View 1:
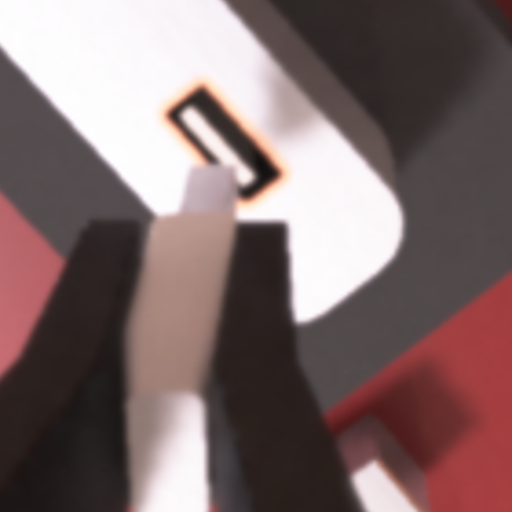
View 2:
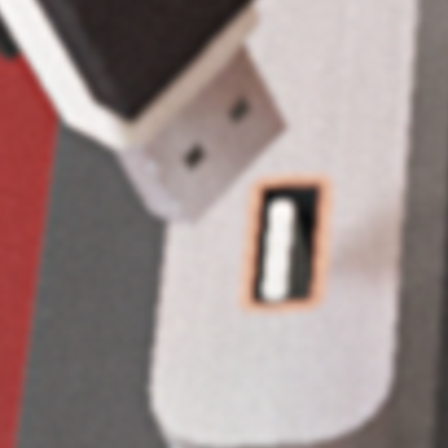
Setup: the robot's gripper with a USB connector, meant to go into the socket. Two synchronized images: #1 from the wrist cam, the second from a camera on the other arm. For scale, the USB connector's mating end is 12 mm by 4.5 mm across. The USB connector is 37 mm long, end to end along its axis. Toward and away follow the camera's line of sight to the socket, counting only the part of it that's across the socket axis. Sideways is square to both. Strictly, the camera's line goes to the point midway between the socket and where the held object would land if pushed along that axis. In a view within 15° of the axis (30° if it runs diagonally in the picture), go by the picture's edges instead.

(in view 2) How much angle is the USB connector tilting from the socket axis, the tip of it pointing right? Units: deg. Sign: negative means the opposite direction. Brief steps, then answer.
Tip at (221, 169)
10 mm back along its center line: (175, 86)
If it were straight, that would be at (189, 84)
The difference has a component of 13.9 px left
At about 13.44 px/mm, that's 13.9 / 13.44 = 1.0 mm
Its tail end leans asin(1.0 / 10) = 6° that way, so its tip points right
So: 6
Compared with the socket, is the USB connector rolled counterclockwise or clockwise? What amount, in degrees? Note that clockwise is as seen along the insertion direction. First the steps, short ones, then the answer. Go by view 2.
Across its tip, its midline runs from (170, 222) to (271, 117)
Matched to the socket, that would run from (215, 229) to (227, 111)
So it's rolled about 38° clockwise
So: Clockwise, 38 deg
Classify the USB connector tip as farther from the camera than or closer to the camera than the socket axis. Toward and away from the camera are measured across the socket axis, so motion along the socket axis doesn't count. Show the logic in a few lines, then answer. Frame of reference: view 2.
View 2: tip at (221, 169), socket at (286, 243)
View 1: tip at (214, 221), socket at (224, 144)
Let g be the gap along the axis, d the offset away from view 2's camera, and s the offset to the right in view 2
s ≈ -2.9 mm
In view 2 it looks 6.9 mm out along the axis: 0.66 g + 0.75 d + 0.01 s = 6.9
In view 1 it looks 7.1 mm out along the axis: 0.38 g - 0.45 d - 0.81 s = 7.1
Solving: g = 11.5 mm, d = -0.9 mm
So: Closer
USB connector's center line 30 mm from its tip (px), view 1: (177, 404)
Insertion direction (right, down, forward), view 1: [-0.08, -0.26, 0.96]
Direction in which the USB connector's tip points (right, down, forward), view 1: [0.00, -0.33, 0.94]
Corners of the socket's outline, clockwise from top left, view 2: (260, 184), (323, 181), (313, 302), (249, 306)
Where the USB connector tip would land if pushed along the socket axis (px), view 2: (255, 261)
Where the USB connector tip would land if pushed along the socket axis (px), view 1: (216, 172)
